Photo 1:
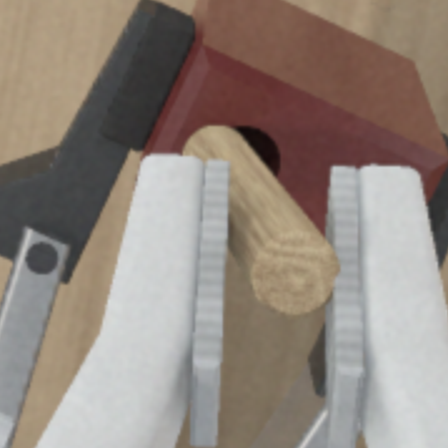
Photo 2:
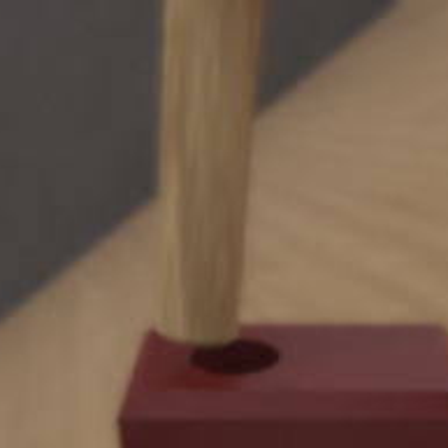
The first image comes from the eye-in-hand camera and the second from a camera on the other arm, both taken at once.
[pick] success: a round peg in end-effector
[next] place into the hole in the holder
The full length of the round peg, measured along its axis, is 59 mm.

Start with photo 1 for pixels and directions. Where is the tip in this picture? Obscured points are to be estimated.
[215, 157]
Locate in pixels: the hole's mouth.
[244, 161]
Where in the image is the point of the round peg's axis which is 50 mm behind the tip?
[280, 252]
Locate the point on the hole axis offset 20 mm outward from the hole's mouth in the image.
[242, 210]
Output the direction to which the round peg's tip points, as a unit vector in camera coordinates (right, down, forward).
[-0.15, -0.17, 0.97]
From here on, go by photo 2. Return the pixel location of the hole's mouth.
[235, 356]
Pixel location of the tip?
[197, 336]
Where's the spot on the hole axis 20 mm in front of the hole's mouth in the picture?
[227, 151]
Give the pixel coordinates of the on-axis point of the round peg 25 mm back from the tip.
[211, 60]
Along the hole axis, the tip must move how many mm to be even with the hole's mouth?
2.4 mm
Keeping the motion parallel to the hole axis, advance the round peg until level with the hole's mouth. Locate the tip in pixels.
[198, 358]
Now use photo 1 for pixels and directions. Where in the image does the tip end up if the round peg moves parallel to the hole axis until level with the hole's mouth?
[215, 152]
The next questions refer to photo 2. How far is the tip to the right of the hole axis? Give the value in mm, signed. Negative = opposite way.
-3.8
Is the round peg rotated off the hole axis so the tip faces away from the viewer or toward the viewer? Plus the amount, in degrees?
toward, 8 degrees
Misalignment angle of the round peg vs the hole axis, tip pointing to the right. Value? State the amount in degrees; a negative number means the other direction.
-6
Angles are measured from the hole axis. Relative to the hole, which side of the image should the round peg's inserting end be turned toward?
Right
